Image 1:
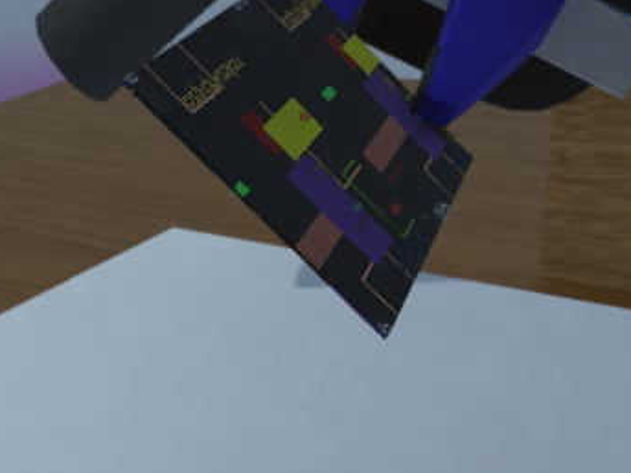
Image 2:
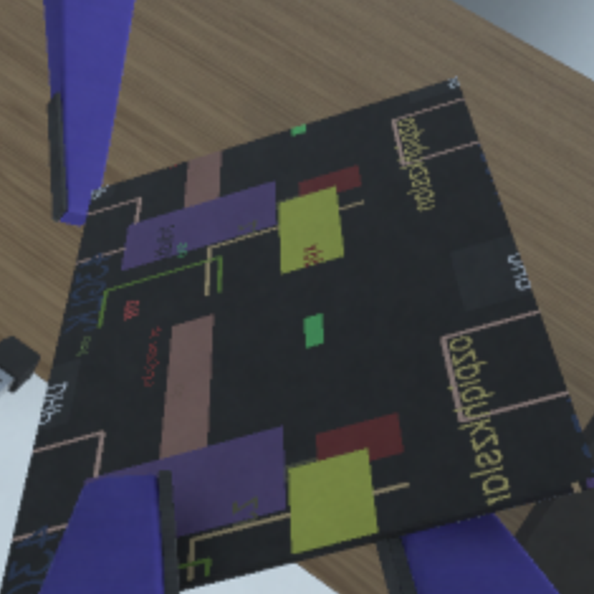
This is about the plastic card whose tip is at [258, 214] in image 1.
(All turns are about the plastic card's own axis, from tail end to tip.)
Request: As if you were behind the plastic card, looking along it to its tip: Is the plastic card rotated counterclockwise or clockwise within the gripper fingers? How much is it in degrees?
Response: Counterclockwise, 17°
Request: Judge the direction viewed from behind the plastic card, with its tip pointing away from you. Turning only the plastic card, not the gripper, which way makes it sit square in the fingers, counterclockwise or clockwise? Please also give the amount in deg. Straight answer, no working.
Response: Clockwise, 17°
